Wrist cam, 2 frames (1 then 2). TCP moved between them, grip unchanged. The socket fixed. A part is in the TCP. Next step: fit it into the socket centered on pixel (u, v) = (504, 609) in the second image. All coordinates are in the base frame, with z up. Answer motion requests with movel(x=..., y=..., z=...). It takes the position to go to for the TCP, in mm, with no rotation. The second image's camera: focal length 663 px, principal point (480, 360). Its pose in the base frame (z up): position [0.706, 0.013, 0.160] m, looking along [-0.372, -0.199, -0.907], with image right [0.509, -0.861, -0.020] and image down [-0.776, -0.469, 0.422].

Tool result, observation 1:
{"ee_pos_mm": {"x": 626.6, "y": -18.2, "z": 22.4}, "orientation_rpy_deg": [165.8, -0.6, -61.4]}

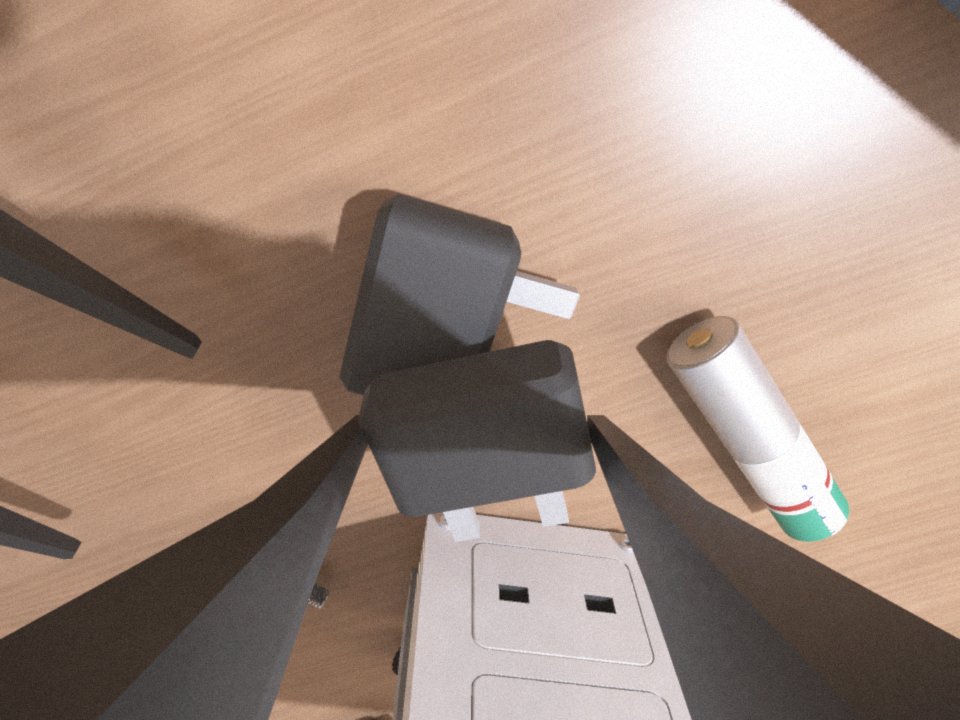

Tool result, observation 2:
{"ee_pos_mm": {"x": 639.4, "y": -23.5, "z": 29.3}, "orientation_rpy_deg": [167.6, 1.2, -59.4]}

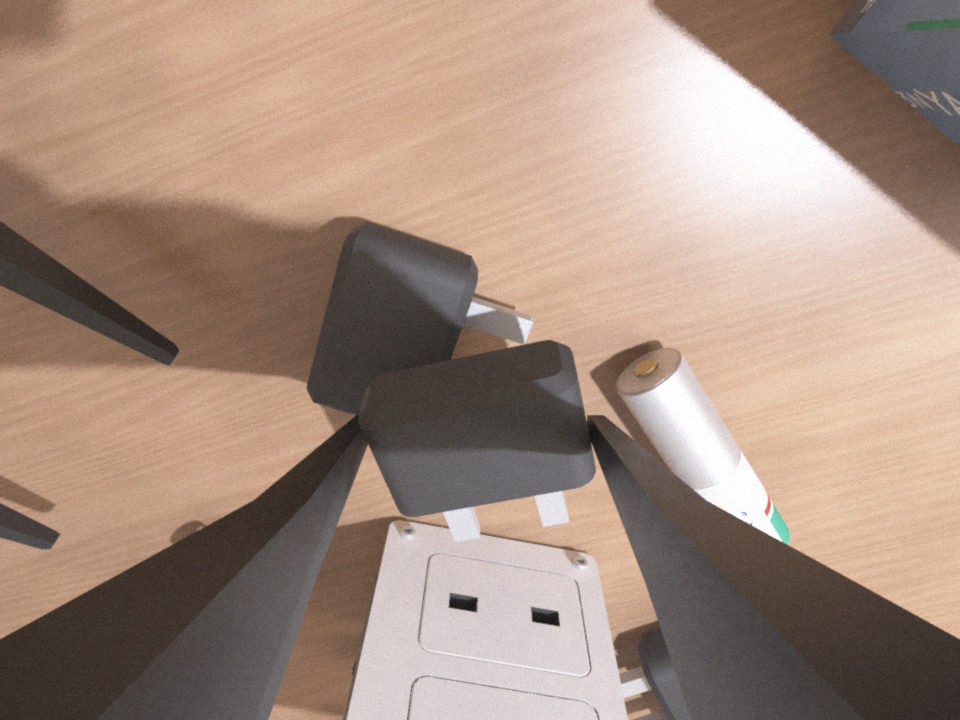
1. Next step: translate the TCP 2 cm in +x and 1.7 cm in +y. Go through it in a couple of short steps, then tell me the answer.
Now at {"x": 639.4, "y": -23.5, "z": 29.3}
Move by {"x": 20.0, "y": 17.0, "z": 0.0}
x: 639.4 + 20.0 = 659.4
y: -23.5 + 17.0 = -6.5
z: 29.3 + 0.0 = 29.3
Answer: movel(x=659.4, y=-6.5, z=29.3)
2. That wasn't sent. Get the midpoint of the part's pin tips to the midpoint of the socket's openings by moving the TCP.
movel(x=615.7, y=-36.0, z=29.6)
